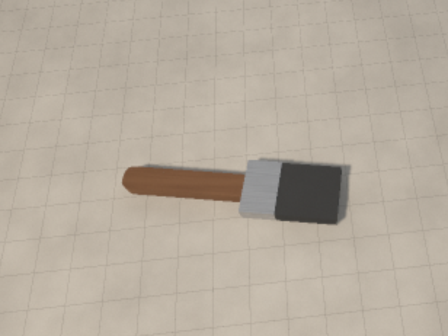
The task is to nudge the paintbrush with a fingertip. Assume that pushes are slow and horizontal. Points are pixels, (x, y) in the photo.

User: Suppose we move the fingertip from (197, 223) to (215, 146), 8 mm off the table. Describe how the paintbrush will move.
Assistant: It slides, and turns clockwise by about 35° (seen from above).
